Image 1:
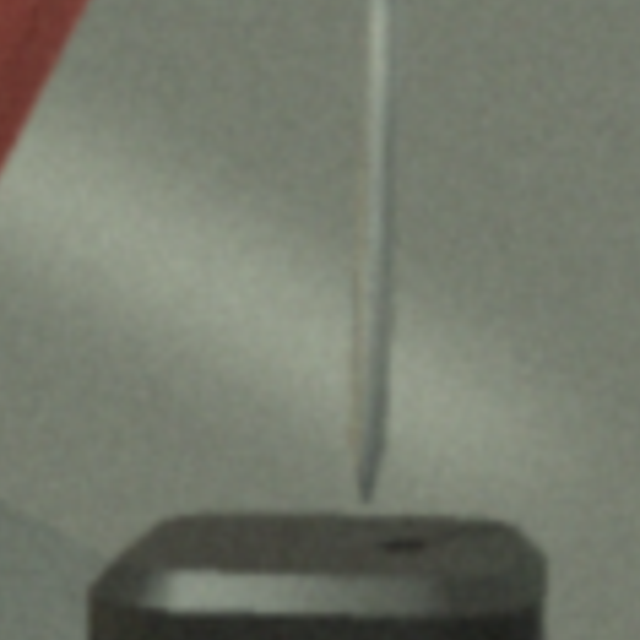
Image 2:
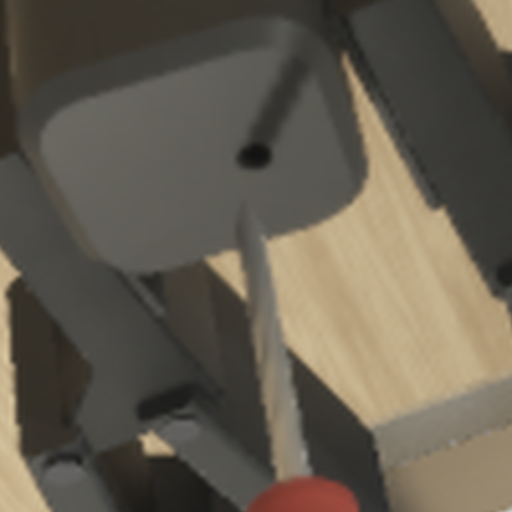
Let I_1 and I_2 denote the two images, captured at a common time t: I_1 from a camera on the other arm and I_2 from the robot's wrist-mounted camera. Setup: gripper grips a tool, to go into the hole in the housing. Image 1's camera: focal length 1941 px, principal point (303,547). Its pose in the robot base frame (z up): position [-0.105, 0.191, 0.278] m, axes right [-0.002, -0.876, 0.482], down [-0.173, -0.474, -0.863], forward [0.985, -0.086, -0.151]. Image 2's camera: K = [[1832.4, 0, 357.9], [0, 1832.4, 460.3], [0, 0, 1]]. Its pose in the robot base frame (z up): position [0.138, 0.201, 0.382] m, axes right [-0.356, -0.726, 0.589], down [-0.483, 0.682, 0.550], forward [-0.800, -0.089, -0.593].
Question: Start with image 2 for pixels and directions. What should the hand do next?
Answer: Tilt the tool's back end 6° to the far side, pivoting on its tip. Move the tool 1.7 mm right and 2.3 mm to the near side. Then guide it straight in.
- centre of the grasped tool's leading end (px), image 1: (365,504)
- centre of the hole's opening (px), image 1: (399,545)
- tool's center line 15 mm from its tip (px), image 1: (374,270)
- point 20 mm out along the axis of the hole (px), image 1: (402,237)
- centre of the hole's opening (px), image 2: (254,158)
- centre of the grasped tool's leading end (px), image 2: (244,202)
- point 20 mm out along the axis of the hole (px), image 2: (286,326)
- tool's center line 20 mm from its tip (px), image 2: (272,356)
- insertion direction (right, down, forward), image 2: [-0.17, -0.81, 0.56]
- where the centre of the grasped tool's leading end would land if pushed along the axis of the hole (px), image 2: (239,178)
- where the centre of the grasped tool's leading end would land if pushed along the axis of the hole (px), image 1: (365,550)

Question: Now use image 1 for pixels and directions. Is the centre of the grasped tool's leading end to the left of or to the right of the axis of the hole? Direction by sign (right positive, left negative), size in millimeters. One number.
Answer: -2.2

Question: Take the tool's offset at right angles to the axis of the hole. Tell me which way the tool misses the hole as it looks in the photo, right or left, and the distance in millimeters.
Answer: Left, 2.2 millimeters

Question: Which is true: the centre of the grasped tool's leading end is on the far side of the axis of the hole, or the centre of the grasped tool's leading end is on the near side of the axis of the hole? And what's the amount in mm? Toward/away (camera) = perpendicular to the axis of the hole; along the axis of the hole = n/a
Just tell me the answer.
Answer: 1.8 mm to the near side

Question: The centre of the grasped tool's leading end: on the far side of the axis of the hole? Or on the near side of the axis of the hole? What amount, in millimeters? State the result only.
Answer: 1.8 mm to the near side
